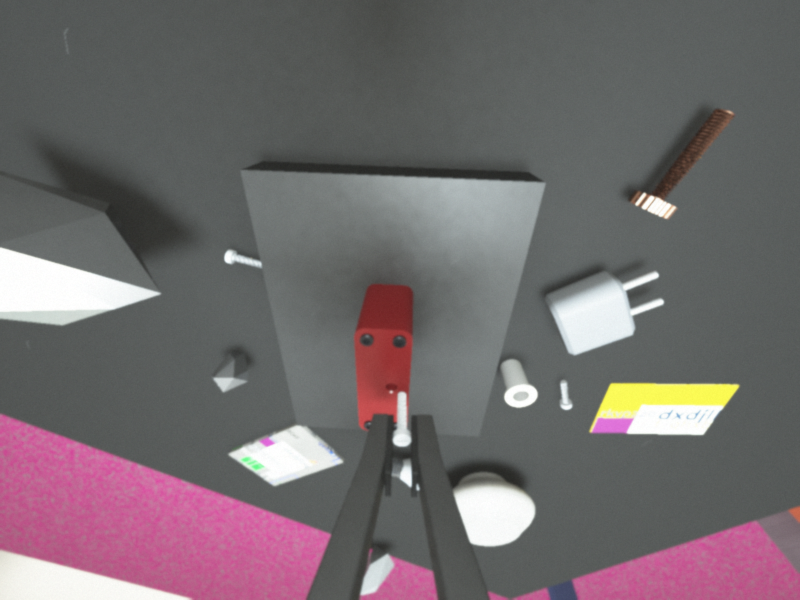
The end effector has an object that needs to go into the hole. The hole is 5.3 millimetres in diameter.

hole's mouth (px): x=391, y=388
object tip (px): x=401, y=394
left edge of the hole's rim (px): x=385, y=387
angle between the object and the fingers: 7°

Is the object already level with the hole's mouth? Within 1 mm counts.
yes
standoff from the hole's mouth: 0 mm
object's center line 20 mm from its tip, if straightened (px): x=400, y=431
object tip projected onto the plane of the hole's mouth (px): x=401, y=394

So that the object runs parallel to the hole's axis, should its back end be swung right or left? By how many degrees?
left, 2°

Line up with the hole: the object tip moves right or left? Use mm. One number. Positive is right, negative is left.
-5

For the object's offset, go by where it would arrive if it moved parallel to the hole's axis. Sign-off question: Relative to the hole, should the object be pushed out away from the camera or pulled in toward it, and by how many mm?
In toward the camera, 4 mm

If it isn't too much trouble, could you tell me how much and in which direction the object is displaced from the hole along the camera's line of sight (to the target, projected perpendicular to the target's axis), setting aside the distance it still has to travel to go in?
4 mm away from the camera

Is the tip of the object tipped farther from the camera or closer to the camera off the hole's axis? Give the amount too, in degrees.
0°
